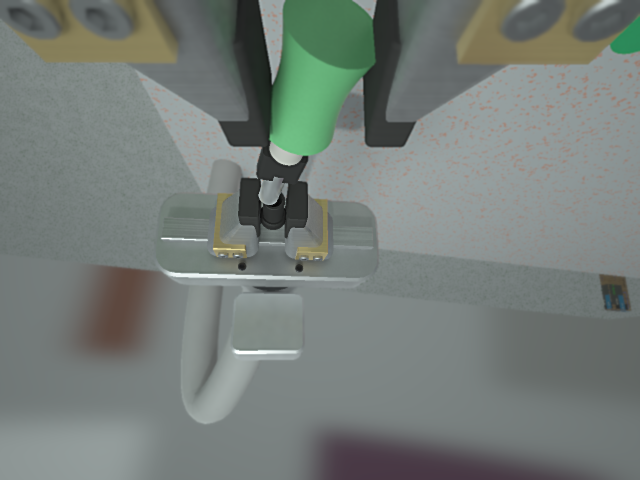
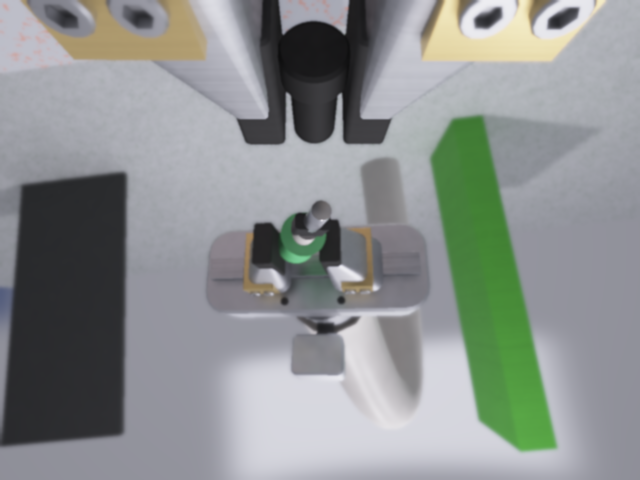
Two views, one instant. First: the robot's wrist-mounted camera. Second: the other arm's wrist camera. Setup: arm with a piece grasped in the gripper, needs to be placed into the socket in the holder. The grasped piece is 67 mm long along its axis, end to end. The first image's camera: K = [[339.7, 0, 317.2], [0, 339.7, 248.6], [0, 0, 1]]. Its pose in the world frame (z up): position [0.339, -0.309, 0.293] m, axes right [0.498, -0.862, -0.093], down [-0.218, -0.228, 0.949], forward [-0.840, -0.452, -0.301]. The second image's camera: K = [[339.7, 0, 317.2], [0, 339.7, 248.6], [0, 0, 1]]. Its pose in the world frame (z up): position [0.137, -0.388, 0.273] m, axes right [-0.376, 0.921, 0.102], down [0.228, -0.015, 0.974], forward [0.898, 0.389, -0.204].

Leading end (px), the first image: [268, 196]
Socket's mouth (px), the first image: [274, 199]
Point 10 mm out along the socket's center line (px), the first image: [274, 189]
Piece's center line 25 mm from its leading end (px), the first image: [283, 156]
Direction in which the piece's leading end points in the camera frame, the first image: [-0.31, 0.33, 0.89]
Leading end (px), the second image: [321, 210]
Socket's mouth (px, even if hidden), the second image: [314, 125]
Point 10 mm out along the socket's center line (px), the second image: [314, 146]
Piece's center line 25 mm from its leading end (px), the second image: [309, 226]
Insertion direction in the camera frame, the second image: [0.01, -0.22, -0.98]
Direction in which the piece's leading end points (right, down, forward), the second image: [0.18, -0.14, -0.97]
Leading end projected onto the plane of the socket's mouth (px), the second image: [323, 170]
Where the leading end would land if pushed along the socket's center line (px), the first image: [267, 223]
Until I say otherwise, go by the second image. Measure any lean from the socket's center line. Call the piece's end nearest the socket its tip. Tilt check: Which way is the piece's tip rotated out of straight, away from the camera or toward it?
The tip is rotated 4° toward the camera.
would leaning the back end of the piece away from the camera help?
no
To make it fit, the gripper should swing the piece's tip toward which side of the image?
Left
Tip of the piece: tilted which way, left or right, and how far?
10° to the right
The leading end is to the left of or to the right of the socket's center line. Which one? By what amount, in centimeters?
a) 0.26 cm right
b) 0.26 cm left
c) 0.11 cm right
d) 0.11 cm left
a
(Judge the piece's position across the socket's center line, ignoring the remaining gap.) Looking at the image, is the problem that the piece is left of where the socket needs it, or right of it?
It's right of it.
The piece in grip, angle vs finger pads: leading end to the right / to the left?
Right
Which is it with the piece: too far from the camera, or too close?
Too close to the camera, 11.8 mm.
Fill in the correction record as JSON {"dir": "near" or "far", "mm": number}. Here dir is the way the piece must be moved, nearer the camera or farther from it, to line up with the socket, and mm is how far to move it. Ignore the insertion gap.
{"dir": "far", "mm": 11.8}
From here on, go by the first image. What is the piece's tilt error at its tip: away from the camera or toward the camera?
The tip is off by 4° toward the camera.
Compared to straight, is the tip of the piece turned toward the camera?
Yes
